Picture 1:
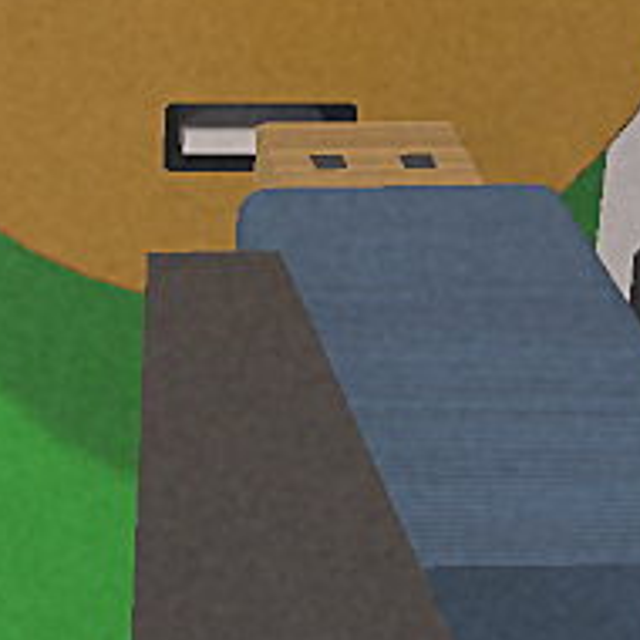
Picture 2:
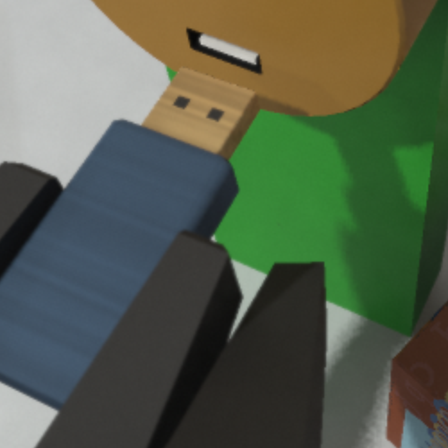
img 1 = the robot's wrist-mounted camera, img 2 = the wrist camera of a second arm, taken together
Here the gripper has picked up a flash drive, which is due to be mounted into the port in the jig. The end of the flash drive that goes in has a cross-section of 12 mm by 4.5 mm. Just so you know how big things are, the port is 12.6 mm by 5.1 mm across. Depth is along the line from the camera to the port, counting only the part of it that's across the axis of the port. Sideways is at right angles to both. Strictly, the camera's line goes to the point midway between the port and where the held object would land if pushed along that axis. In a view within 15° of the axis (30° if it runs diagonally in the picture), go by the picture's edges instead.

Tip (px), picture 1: [351, 152]
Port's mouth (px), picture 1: [259, 137]
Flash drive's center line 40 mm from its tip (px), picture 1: [533, 539]
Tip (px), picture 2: [221, 87]
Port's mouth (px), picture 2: [224, 51]
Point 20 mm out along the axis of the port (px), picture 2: [151, 152]
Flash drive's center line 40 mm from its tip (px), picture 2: [57, 337]
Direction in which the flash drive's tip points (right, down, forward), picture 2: [0.41, -0.76, 0.50]
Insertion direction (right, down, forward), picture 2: [0.43, -0.74, 0.52]
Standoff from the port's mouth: 7.7 mm
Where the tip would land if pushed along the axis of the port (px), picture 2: [247, 49]
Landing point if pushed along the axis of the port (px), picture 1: [328, 102]

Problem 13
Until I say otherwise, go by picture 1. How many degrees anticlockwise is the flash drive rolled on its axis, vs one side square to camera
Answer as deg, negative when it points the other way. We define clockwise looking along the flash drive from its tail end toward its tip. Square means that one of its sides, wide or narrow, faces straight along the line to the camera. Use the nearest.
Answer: -25

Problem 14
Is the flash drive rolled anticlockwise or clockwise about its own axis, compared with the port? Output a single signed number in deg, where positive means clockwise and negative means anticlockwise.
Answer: -1

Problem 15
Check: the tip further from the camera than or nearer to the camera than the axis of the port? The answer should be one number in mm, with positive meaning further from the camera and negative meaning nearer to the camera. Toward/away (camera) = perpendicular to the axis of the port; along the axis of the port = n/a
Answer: -0.6

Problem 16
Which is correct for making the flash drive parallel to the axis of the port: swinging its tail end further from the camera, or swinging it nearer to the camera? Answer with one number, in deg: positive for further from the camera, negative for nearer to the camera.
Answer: -1

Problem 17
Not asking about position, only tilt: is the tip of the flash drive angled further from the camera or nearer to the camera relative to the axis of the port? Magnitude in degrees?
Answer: Nearer, 1°

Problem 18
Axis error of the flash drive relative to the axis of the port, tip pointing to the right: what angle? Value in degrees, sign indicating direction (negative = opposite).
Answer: 0

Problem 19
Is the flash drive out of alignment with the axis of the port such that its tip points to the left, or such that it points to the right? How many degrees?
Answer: 0°

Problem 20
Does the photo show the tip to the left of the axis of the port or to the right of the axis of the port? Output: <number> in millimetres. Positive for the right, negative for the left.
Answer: 5.0

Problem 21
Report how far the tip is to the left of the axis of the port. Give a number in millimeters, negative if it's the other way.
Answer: -5.0

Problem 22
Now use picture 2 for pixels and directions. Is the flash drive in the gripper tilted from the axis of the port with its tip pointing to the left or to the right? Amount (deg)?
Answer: Left, 1°

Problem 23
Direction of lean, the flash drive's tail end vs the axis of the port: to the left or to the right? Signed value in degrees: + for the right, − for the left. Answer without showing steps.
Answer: 1
